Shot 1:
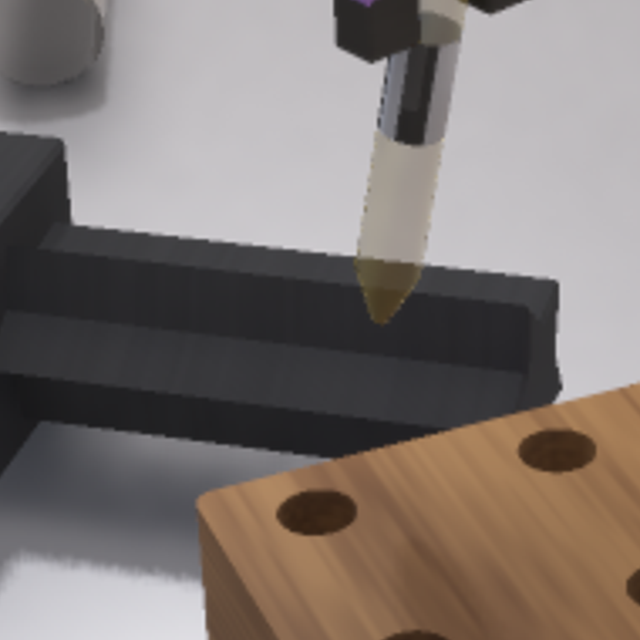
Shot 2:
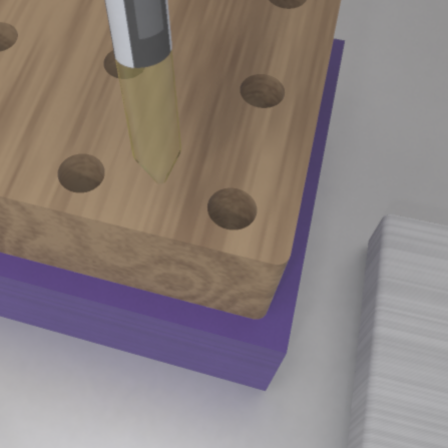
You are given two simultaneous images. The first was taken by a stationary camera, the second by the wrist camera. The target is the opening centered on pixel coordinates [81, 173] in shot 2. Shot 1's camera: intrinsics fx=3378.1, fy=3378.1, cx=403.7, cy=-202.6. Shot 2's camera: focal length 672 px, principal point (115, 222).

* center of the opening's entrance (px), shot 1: (557, 450)
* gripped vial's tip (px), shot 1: (379, 319)
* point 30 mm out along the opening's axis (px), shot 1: (551, 257)
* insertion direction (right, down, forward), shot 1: [0.04, 0.93, 0.37]
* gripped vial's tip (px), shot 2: (160, 179)
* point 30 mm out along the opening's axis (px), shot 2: (68, 83)
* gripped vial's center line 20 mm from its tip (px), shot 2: (149, 98)
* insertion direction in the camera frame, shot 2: [0.03, 0.50, 0.86]
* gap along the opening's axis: 20.4 mm
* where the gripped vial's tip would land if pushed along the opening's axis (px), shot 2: (158, 232)
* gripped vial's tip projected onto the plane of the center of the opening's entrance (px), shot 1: (386, 449)
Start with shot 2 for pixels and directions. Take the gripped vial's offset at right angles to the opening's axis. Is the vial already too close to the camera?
Yes
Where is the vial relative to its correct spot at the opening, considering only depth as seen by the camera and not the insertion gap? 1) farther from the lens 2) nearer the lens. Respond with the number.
2
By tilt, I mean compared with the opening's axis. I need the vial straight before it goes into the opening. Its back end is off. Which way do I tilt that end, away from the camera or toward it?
Toward the camera.
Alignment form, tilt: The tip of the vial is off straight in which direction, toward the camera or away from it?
The tip is off straight by 9° toward the camera.
